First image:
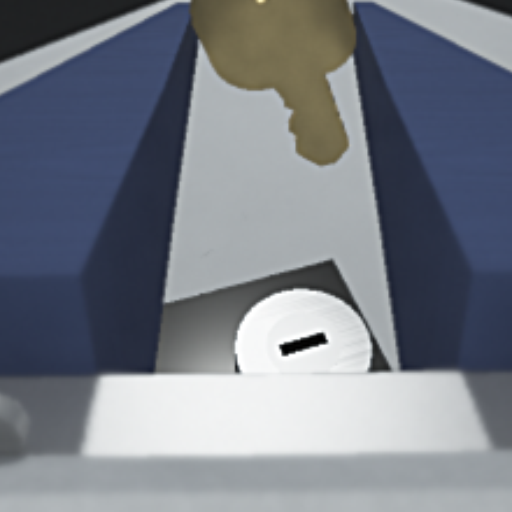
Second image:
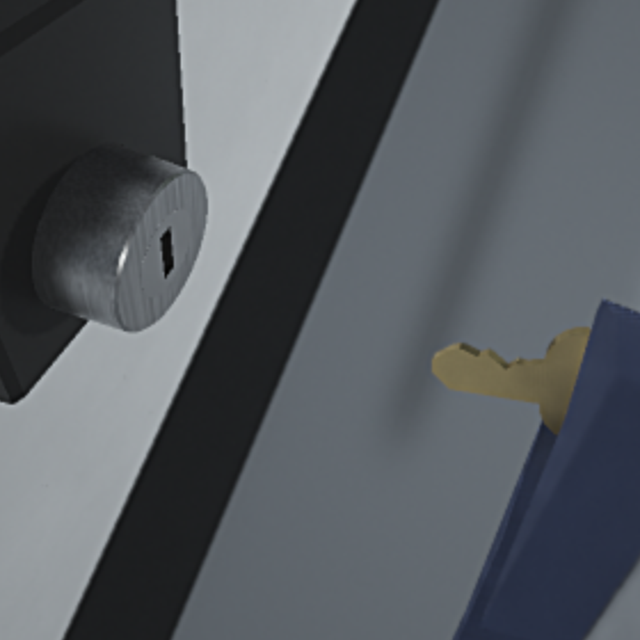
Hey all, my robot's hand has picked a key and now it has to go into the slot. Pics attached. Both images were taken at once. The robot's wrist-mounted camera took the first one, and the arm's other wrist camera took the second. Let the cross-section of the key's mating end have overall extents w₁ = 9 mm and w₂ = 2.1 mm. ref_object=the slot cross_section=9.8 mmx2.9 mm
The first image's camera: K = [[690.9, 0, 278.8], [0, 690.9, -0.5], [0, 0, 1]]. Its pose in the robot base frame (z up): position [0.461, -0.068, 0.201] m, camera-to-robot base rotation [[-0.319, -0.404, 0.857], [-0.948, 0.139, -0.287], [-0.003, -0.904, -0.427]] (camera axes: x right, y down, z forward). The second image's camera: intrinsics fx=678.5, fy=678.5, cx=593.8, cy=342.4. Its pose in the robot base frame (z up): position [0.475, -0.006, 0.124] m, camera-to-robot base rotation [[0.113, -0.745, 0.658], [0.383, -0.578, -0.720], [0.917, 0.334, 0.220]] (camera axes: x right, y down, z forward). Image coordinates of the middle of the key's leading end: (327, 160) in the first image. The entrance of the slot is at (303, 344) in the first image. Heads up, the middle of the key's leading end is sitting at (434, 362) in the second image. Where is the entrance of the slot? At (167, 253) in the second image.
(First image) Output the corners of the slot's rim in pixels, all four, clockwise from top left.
(277, 344), (323, 331), (329, 343), (282, 357)
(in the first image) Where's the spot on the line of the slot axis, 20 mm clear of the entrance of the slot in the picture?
(304, 269)
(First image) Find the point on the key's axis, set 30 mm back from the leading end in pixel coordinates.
(275, 23)
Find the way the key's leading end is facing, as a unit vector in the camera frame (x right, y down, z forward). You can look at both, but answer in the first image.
[0.30, 0.79, 0.53]
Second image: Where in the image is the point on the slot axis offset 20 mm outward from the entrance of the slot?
(294, 296)
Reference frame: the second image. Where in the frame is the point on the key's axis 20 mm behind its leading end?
(545, 380)
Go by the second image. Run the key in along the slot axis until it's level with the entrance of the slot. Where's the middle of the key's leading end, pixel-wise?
(165, 271)
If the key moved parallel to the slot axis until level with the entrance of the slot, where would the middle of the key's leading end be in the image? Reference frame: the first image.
(321, 343)
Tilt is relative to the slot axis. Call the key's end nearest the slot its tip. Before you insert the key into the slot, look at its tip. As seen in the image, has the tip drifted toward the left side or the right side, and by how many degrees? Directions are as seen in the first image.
The right side, 16 degrees
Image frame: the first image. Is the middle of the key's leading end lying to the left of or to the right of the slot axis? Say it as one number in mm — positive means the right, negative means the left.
3.6
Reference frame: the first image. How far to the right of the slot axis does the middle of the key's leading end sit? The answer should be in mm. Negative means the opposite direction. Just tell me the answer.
3.6
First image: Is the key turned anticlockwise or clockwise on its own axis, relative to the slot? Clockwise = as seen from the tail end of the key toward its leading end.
clockwise
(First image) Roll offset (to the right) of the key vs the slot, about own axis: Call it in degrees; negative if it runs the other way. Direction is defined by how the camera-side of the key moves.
-18
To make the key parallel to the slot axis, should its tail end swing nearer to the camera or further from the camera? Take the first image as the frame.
further
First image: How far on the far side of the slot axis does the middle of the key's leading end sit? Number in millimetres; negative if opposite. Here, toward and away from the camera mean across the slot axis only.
0.4
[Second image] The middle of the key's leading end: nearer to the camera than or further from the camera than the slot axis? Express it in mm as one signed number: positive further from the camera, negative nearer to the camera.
2.2
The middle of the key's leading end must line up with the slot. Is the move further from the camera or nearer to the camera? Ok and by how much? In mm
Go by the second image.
nearer, 2.2 mm
